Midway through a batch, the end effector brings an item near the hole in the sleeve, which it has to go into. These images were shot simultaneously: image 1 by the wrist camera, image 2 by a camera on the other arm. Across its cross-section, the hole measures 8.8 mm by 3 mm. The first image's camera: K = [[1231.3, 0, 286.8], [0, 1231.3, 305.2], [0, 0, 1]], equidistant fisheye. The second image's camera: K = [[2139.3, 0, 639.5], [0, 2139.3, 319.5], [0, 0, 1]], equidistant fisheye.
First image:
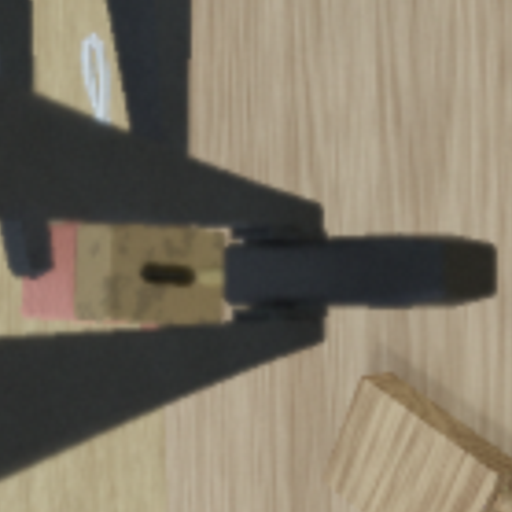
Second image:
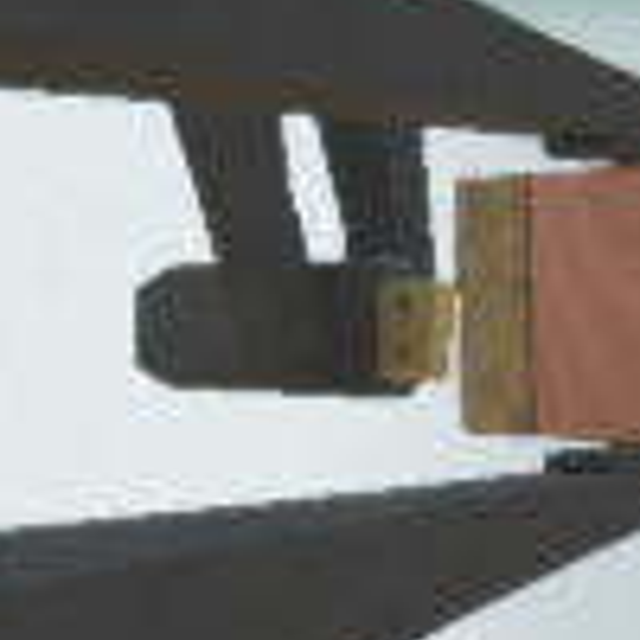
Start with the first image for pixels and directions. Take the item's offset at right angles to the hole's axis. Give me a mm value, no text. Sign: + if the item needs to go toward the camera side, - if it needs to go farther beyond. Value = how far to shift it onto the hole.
2

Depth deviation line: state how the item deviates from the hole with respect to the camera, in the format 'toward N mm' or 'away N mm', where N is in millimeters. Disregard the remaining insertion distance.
away 2 mm

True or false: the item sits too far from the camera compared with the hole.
True
